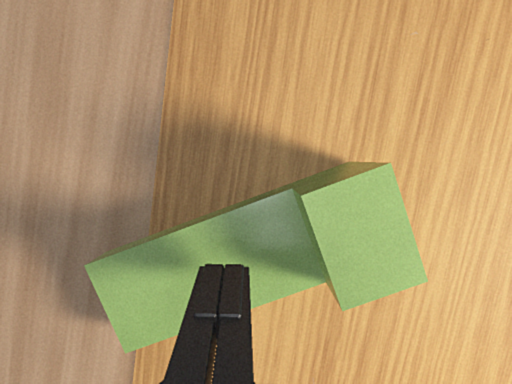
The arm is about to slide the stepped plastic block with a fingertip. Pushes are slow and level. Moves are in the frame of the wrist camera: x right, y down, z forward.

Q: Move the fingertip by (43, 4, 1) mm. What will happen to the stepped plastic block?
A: It slides along with almost no turn.

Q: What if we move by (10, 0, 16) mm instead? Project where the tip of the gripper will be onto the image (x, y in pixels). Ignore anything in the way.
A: (253, 266)
